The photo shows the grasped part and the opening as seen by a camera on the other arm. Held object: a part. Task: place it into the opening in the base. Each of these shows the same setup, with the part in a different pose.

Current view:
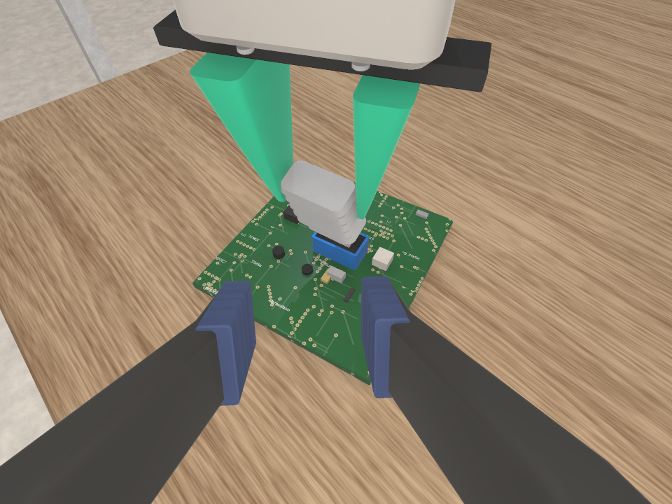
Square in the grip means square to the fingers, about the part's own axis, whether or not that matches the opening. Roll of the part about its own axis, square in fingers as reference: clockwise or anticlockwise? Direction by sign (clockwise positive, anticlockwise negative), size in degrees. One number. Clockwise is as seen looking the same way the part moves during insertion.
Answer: +15
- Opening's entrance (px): (340, 236)

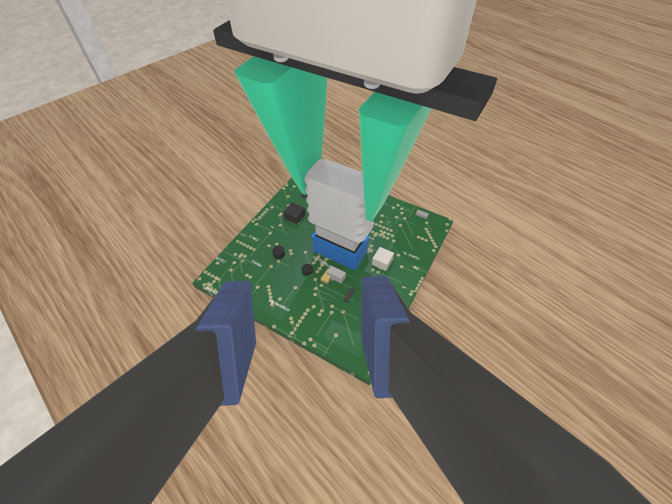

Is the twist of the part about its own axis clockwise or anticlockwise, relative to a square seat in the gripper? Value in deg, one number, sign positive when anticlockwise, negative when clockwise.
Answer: 0
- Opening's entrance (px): (340, 236)

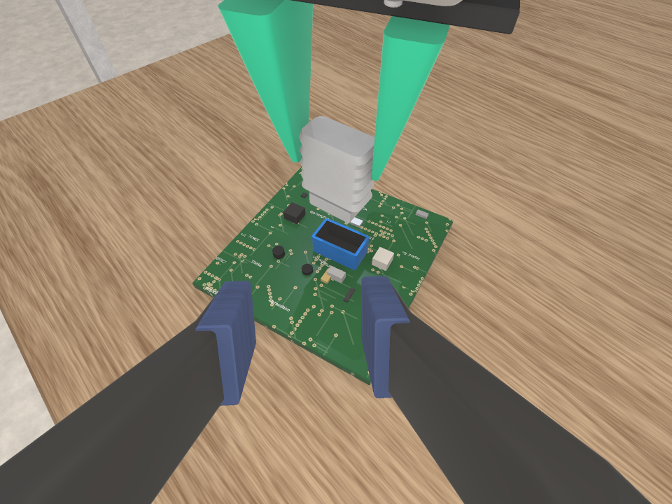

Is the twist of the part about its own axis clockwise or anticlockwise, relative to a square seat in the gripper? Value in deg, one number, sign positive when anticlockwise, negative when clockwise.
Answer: -16
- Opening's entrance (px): (340, 236)

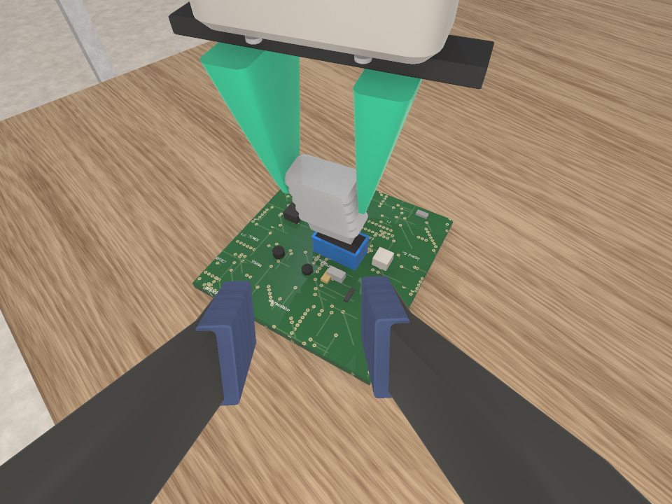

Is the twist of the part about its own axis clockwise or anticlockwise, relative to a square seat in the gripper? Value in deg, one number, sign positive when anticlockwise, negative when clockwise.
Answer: -7
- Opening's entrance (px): (340, 236)

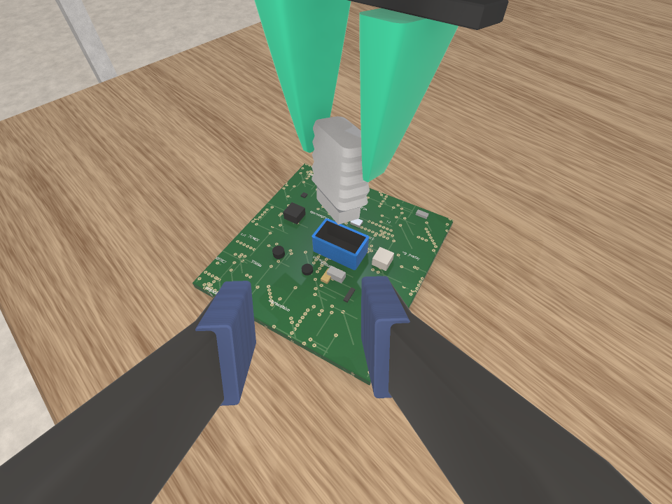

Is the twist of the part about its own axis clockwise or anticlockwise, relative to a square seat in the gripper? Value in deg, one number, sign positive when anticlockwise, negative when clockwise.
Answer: -20
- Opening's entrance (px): (340, 236)

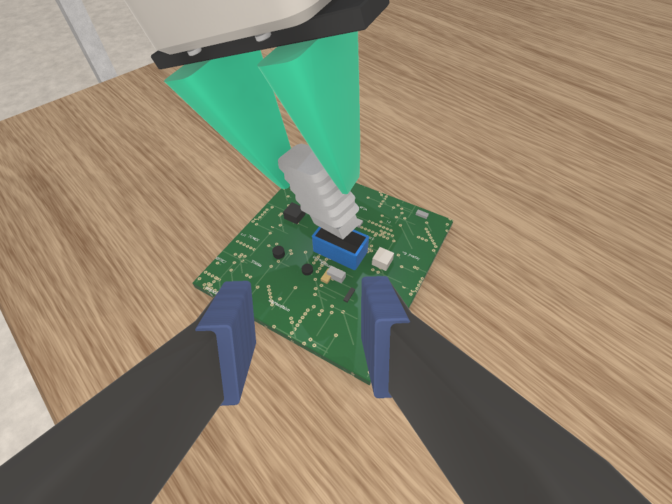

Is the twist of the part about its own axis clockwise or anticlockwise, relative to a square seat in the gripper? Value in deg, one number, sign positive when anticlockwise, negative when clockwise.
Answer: -18
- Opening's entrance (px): (340, 236)

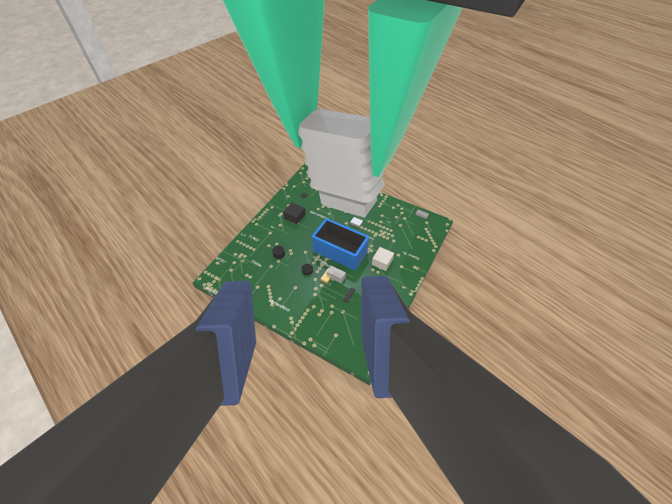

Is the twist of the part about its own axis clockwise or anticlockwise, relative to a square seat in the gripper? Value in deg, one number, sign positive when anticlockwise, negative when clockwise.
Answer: 0
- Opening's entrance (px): (340, 236)

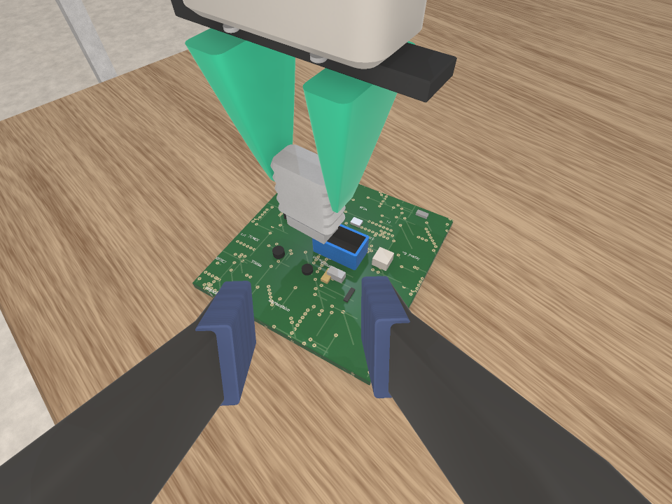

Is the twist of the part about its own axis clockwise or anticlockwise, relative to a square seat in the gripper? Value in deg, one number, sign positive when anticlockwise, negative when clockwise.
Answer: 0
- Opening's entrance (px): (340, 236)
